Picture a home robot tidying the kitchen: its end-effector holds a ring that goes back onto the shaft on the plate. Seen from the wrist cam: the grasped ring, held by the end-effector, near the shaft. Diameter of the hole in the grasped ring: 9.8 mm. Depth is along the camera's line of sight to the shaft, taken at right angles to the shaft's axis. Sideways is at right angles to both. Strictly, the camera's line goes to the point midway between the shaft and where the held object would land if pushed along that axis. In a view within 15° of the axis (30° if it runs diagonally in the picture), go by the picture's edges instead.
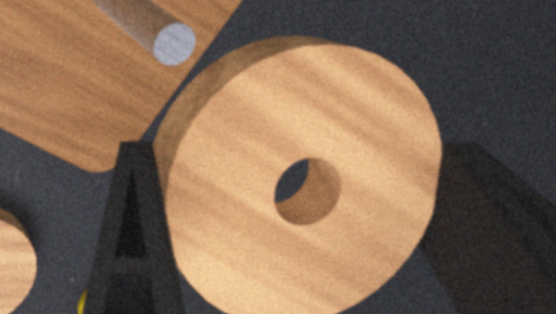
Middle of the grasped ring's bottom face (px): (277, 171)
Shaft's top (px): (174, 44)
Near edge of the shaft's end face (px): (160, 32)
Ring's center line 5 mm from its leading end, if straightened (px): (298, 189)
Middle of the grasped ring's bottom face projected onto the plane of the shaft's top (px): (160, 67)
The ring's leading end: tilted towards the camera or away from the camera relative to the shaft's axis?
Away
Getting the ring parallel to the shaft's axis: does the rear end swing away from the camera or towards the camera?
Away
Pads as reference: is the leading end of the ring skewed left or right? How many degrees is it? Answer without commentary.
11° left
